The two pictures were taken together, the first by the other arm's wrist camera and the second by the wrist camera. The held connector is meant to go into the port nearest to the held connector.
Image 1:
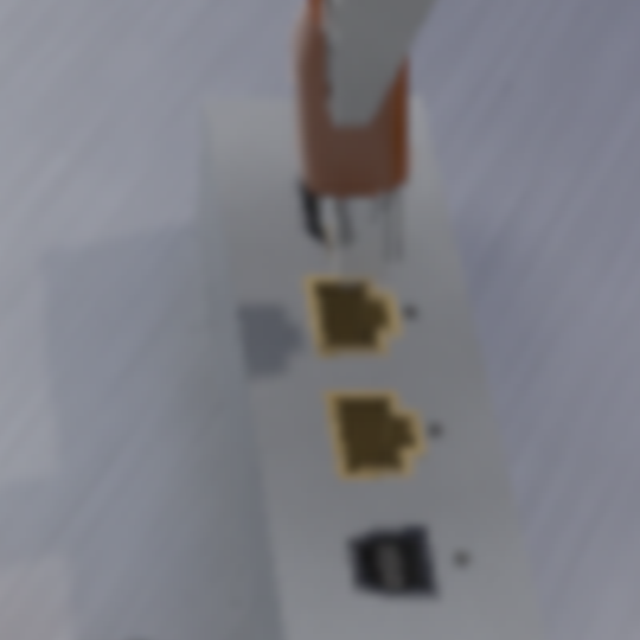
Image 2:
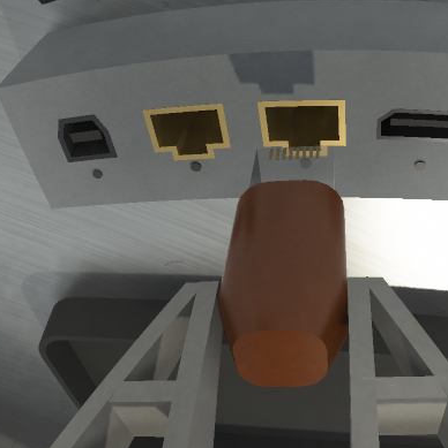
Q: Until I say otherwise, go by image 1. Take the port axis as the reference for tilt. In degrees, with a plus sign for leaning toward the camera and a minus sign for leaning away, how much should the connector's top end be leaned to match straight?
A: +2°
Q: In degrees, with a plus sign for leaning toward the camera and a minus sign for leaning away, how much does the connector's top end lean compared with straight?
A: -2°
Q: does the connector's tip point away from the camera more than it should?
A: no
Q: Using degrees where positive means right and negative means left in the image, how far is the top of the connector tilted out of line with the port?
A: -7°
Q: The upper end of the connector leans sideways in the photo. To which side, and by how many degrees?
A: Left, 7°
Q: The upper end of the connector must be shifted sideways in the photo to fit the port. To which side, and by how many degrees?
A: Right, 7°
